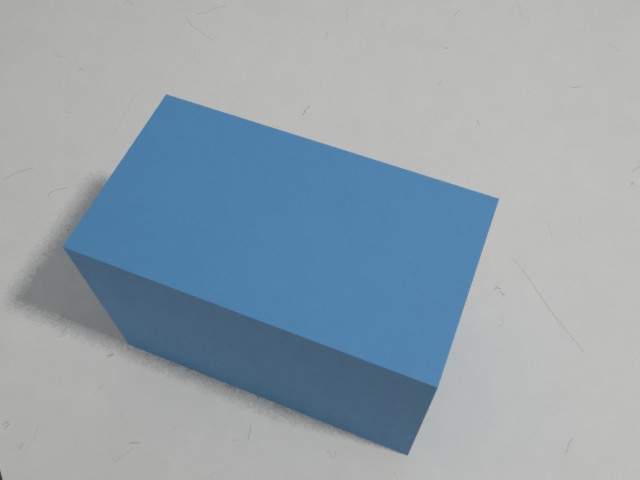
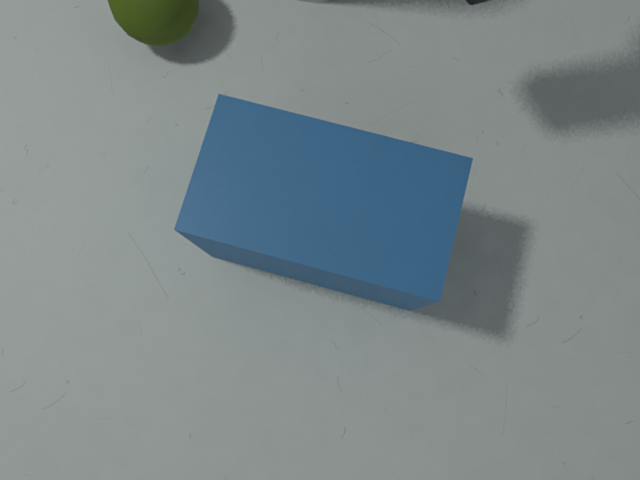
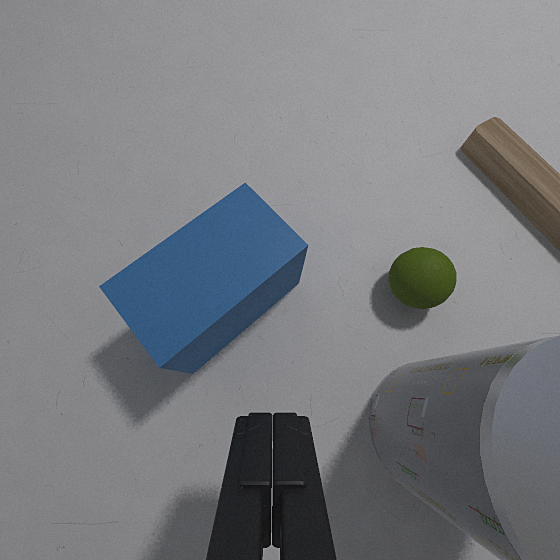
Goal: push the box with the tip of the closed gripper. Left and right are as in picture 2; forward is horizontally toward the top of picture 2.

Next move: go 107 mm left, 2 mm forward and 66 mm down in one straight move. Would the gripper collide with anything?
Yes.
